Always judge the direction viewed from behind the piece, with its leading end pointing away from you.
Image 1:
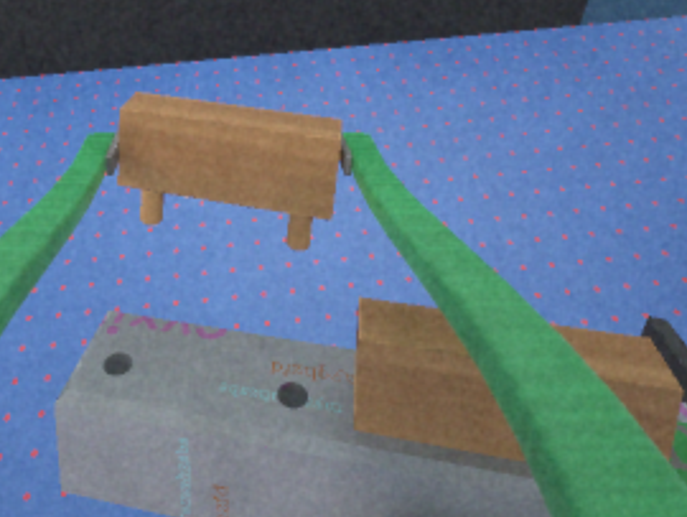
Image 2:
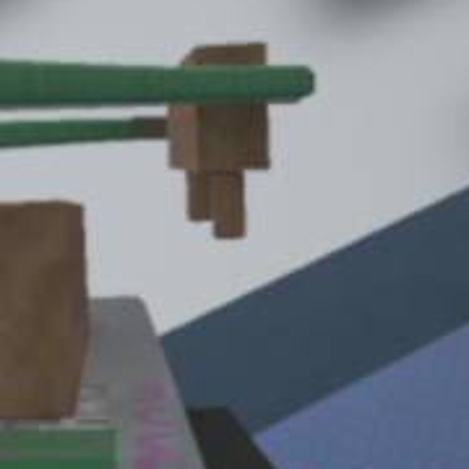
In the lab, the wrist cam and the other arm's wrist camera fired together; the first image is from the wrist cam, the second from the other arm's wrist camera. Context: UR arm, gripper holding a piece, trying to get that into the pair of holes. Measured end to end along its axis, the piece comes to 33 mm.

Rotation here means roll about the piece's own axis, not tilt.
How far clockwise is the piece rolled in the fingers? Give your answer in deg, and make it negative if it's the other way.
+11
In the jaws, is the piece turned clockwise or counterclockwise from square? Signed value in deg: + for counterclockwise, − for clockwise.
-11
